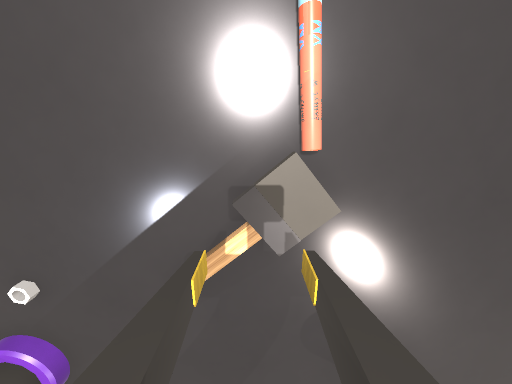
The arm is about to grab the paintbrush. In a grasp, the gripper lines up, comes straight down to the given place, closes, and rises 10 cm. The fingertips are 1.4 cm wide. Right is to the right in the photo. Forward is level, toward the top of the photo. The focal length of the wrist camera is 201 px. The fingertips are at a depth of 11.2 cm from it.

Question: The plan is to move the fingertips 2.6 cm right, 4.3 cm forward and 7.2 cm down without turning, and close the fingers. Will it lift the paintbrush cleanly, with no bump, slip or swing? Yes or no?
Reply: No
